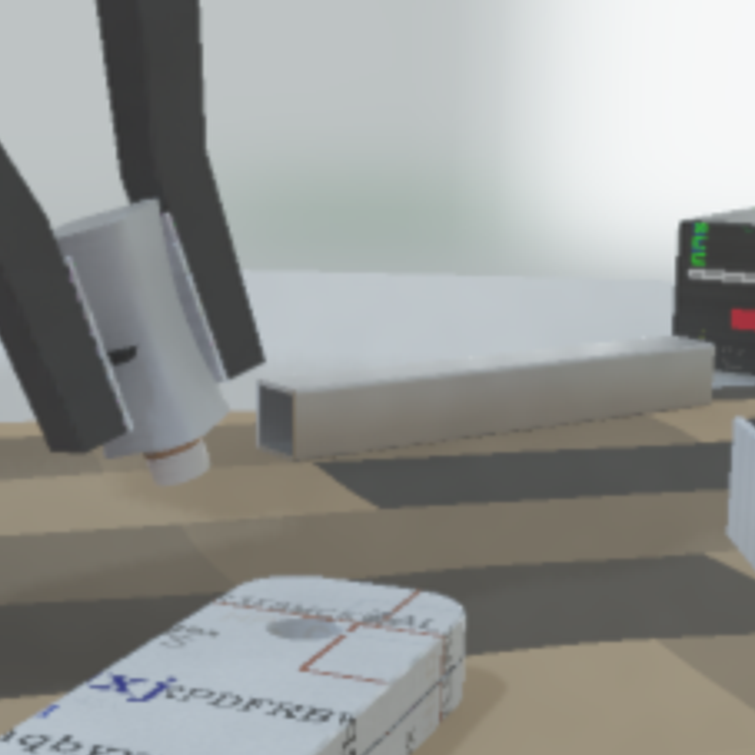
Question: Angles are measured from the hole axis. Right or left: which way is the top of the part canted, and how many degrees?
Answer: Left, 19 degrees
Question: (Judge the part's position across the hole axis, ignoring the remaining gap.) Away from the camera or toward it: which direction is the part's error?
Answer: Away from the camera.
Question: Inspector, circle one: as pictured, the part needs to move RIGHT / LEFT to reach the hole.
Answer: Right
